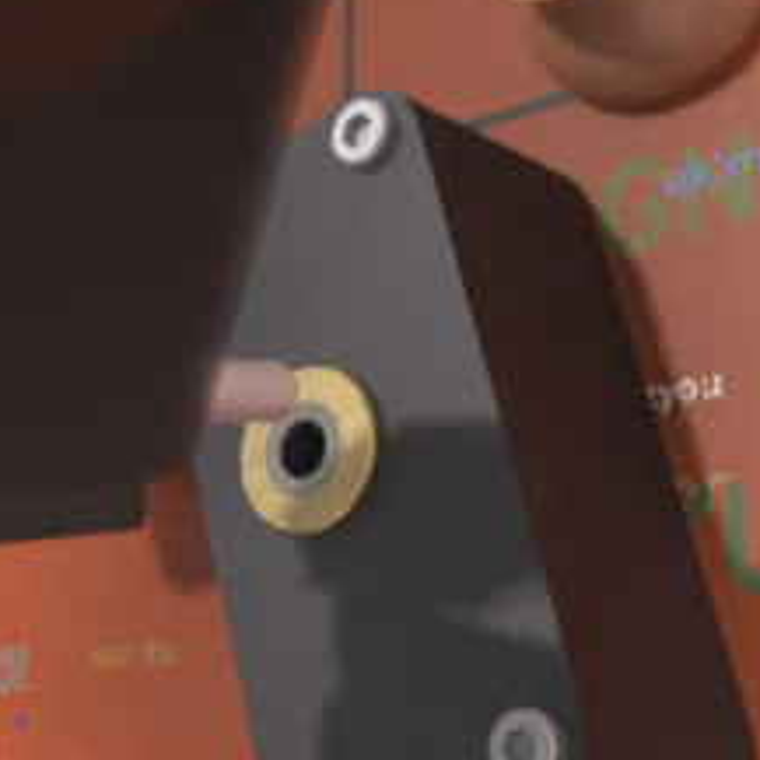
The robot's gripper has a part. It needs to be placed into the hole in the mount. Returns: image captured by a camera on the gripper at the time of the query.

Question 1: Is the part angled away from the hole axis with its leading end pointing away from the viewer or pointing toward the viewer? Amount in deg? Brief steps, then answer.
If it were straight, the part would be seen about 42° from end-on
It's seen about 60° from end-on
Its back end leans 60 - 42 = 18° away from the viewer, so its leading end points toward the viewer
=> 18 deg toward
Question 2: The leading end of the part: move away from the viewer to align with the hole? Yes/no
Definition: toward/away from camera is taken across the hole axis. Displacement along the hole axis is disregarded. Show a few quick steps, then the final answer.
Leading end at [285, 393], hole at [302, 449]
Gap along the axis ≈ 15.0 mm
Pushed straight in, it lands at [387, 422]
Its miss has a component of 74.0 px toward the viewer
Scale that way ≈ 7.98 px/mm
Offset = 74.0 / 7.98 = 9.3 mm
=> Yes
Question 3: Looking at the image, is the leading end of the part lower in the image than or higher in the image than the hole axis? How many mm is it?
4.7 mm higher
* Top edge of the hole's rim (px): [311, 420]
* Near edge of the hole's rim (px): [325, 455]
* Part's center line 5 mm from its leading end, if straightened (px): [249, 382]
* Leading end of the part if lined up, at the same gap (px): [200, 423]
